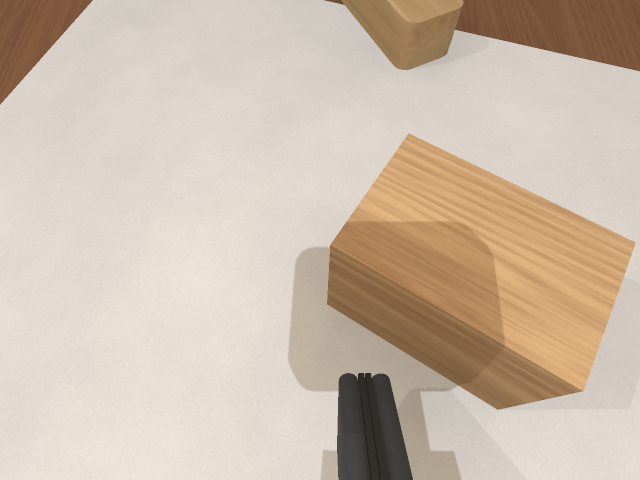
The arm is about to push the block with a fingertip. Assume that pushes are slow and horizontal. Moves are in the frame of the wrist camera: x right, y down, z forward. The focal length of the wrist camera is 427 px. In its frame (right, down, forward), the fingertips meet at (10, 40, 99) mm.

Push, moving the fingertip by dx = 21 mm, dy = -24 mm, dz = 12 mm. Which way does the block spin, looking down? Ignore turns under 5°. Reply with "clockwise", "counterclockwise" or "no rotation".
no rotation

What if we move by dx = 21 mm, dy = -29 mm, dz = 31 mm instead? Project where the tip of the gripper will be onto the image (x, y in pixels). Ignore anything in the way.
(421, 277)

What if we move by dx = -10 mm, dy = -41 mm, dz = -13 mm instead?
(319, 236)

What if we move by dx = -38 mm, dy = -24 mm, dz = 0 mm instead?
(196, 312)

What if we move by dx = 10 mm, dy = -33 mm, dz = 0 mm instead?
(406, 273)
